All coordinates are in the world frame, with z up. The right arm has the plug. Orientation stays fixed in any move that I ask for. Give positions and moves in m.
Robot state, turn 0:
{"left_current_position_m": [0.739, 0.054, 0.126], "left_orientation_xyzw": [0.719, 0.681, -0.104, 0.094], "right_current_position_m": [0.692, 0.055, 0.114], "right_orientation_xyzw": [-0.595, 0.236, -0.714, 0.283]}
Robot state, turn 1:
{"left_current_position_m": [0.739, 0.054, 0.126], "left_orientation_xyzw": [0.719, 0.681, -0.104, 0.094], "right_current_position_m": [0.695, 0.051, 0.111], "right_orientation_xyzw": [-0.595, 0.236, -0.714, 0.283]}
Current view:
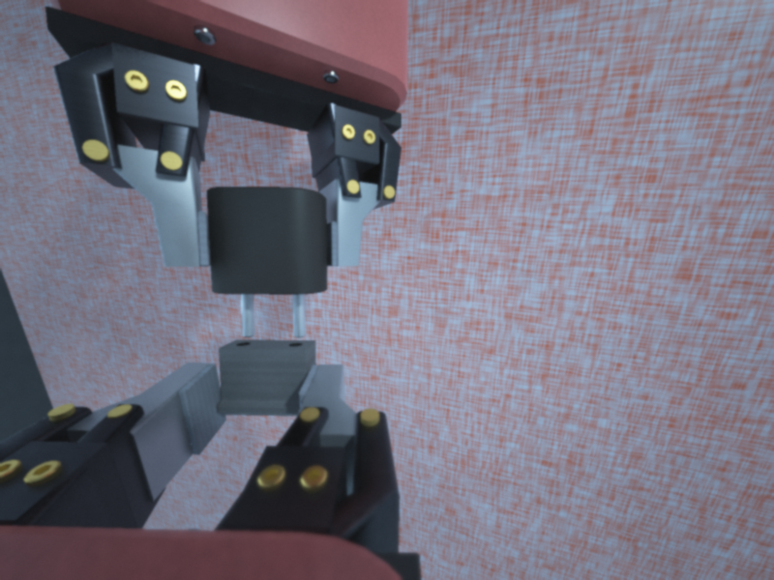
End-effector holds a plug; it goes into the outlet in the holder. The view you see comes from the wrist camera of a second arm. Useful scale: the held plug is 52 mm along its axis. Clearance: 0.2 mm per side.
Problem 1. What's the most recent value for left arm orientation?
[0.719, 0.681, -0.104, 0.094]
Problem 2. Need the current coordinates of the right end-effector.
[0.695, 0.051, 0.111]
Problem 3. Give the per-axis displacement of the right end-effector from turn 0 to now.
[0.003, -0.004, -0.003]
